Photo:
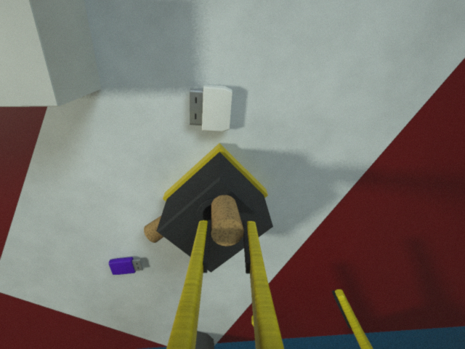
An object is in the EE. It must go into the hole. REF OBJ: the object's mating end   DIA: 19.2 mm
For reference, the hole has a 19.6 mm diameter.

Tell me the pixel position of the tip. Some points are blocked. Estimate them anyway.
(223, 205)
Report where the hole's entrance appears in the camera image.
(215, 215)
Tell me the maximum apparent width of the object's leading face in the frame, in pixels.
25 px
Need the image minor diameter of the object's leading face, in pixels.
21 px
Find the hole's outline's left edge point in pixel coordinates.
(202, 215)
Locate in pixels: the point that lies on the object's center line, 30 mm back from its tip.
(227, 231)
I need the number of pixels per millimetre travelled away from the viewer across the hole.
1.1
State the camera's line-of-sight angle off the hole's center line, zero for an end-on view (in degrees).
34 deg
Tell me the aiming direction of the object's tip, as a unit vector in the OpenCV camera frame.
[-0.09, -0.44, 0.89]
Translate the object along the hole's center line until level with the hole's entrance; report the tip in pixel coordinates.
(223, 202)
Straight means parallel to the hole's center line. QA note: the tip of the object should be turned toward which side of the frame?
Right
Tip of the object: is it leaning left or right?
Left.
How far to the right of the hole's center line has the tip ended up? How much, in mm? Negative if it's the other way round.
6.1
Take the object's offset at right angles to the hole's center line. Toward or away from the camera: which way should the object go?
Away from the camera
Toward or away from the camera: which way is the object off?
Toward the camera
